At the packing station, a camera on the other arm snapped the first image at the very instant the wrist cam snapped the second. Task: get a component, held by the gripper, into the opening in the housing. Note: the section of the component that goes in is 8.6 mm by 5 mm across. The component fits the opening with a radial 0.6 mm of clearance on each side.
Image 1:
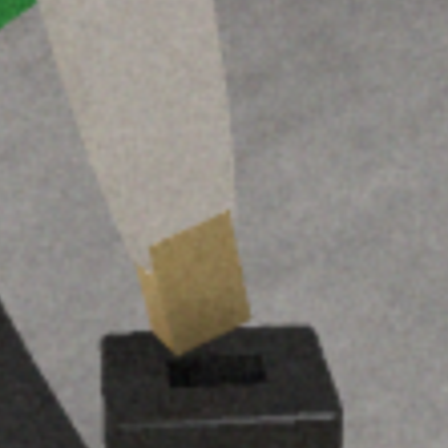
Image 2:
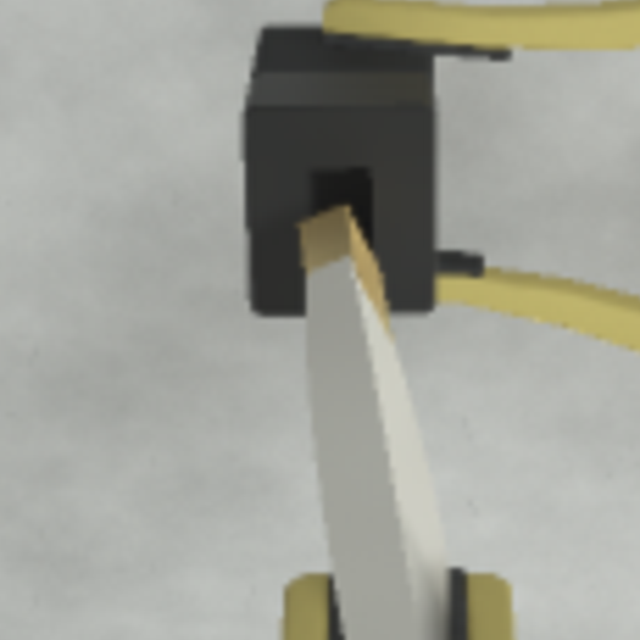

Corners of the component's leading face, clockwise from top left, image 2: [300, 222], [344, 204], [377, 266], [333, 284]
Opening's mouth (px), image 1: [216, 370]
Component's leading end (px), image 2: [339, 244]
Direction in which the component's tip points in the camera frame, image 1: [0.18, 0.80, 0.57]

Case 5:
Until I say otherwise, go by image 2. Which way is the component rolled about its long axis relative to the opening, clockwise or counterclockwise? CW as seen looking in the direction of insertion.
Counterclockwise
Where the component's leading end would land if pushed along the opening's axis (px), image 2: [340, 226]
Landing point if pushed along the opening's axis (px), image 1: [202, 371]

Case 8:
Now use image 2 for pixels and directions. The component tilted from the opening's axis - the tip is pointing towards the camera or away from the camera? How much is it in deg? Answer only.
11° towards

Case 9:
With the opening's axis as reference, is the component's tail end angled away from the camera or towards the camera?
Away

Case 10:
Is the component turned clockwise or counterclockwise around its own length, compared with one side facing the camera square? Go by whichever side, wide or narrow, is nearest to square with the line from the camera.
Counterclockwise
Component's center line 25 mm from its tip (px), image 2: [364, 399]

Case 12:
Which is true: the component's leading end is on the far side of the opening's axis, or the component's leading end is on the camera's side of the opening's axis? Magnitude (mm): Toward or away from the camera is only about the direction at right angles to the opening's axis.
1 mm to the far side
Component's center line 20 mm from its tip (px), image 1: [161, 150]
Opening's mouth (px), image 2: [341, 214]
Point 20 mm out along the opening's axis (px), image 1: [216, 184]
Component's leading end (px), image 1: [202, 328]
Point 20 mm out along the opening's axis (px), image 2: [336, 294]

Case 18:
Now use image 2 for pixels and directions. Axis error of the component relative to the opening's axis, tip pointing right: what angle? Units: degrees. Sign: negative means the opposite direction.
-7

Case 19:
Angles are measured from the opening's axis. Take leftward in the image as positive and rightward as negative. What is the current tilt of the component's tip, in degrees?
7°

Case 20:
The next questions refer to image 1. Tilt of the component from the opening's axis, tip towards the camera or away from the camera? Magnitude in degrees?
7° away

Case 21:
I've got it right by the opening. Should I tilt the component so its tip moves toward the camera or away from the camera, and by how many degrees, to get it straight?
Tip toward the camera, 7°
